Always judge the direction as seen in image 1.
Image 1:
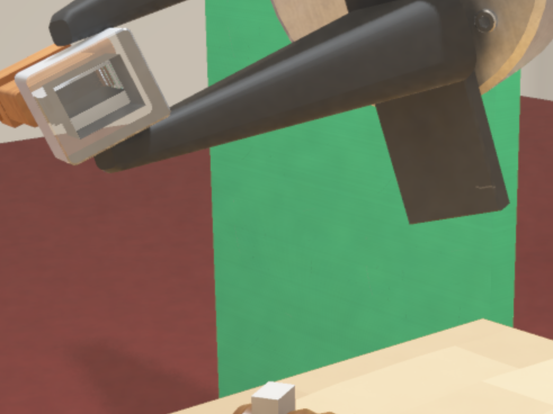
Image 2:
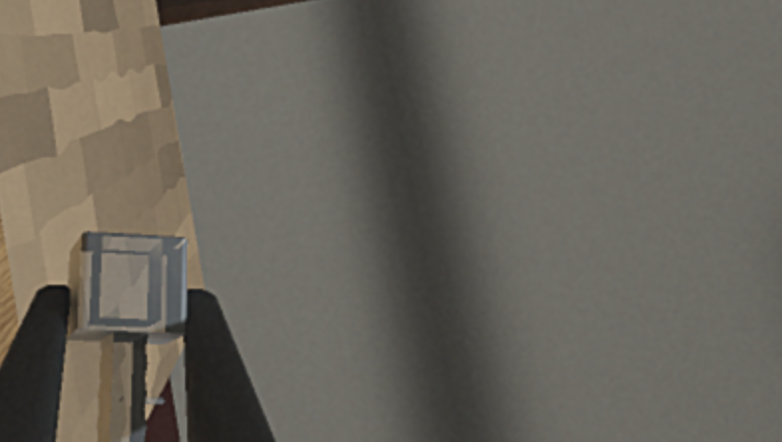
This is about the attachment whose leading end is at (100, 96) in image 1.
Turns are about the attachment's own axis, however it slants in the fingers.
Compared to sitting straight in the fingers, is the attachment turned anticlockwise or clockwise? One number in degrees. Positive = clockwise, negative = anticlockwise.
-9
